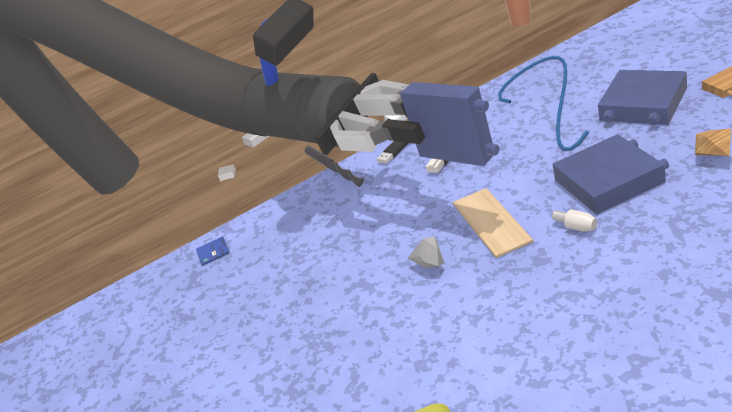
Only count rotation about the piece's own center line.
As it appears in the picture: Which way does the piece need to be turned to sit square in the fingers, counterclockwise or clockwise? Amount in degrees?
Counterclockwise, 8°
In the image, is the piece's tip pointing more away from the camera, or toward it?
Toward
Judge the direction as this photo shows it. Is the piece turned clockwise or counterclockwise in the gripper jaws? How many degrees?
Clockwise, 8°
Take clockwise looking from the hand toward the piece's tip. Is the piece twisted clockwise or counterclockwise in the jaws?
Counterclockwise
